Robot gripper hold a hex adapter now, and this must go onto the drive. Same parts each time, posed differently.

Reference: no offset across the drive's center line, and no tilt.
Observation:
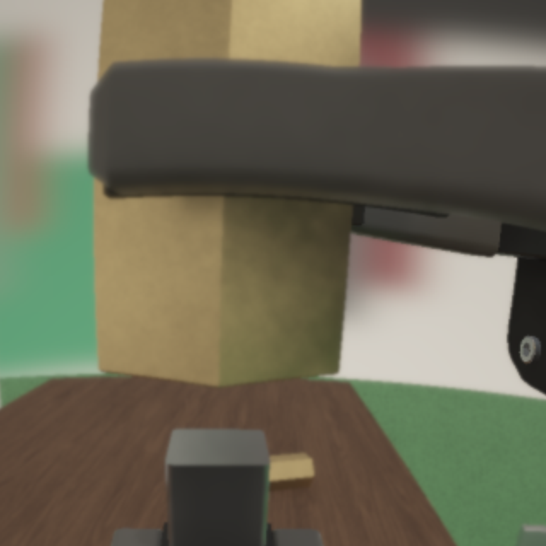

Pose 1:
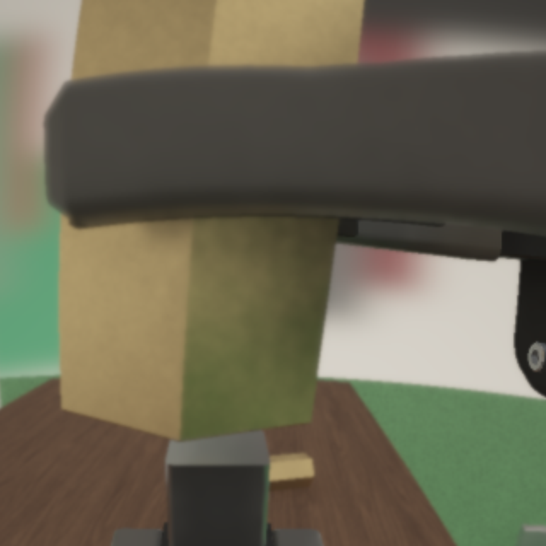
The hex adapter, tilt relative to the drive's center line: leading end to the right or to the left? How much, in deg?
left, 3.2°

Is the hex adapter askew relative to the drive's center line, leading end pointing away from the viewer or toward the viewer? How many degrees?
away, 1.6°

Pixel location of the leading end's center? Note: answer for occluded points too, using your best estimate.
(189, 394)

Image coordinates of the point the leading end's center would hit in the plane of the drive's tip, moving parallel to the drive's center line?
(189, 456)

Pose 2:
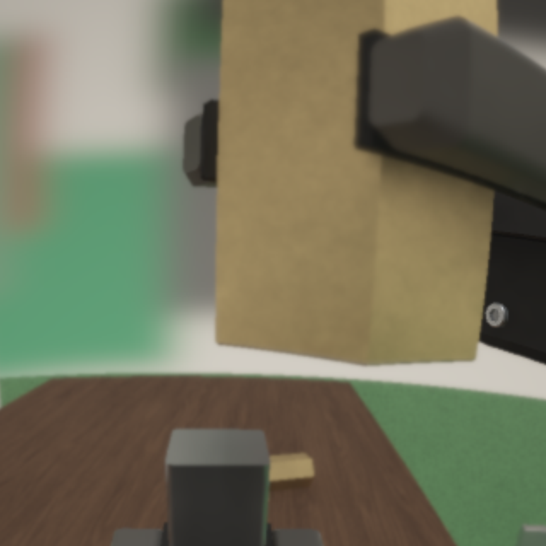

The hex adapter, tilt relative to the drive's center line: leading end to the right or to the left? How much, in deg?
right, 0.7°

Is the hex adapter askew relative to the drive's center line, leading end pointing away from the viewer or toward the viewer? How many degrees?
toward, 0.1°

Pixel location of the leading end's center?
(339, 337)

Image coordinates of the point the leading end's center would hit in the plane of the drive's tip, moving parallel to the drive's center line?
(327, 465)

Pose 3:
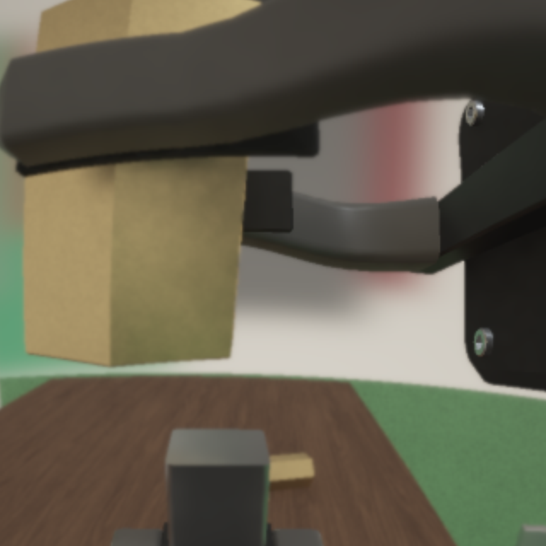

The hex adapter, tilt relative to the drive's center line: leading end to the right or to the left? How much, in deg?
left, 2.4°

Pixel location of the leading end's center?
(136, 344)

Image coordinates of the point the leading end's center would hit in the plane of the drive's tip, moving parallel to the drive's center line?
(139, 424)

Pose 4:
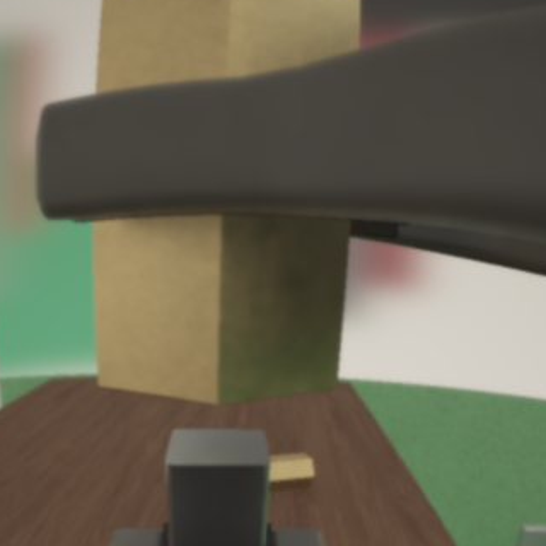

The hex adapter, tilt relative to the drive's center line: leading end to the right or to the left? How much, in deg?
0.0°

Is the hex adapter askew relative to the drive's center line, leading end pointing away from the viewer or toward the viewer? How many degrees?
0.0°

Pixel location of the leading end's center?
(218, 371)

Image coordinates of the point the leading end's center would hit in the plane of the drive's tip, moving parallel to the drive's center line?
(217, 445)

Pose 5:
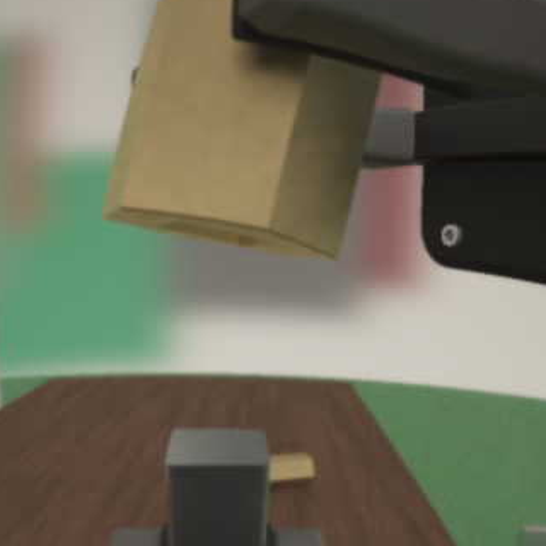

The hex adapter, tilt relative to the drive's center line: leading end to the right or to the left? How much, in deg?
left, 10.4°

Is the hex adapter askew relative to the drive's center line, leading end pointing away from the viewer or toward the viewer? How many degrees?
toward, 4.1°

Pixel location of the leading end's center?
(215, 234)

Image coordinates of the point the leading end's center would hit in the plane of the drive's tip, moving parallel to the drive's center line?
(211, 434)

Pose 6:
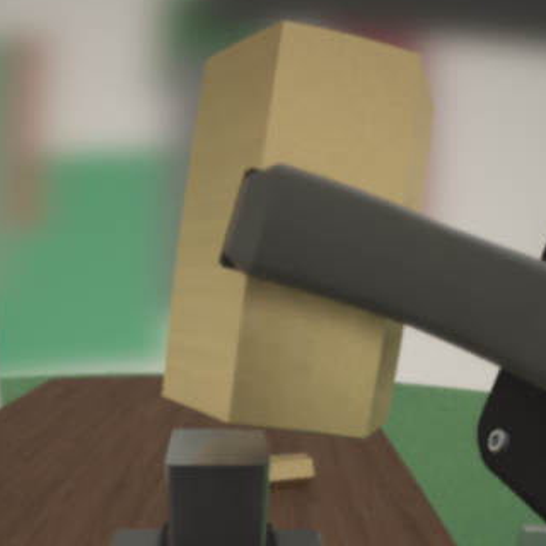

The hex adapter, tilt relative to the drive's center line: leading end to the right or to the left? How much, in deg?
left, 5.1°

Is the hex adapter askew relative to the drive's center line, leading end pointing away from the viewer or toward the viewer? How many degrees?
toward, 7.0°

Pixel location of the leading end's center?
(278, 409)

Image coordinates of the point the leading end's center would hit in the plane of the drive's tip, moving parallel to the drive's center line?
(277, 439)

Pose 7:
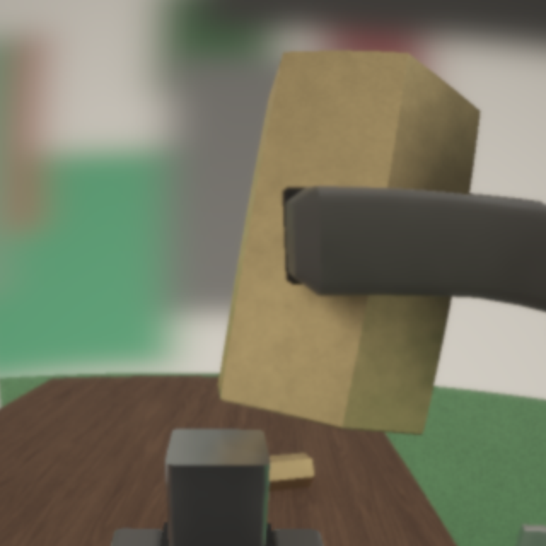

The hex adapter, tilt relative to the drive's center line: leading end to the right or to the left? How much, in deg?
left, 7.0°

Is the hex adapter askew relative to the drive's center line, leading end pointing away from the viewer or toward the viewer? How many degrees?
toward, 9.2°

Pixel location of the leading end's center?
(314, 408)

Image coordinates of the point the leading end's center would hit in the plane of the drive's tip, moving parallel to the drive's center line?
(312, 434)
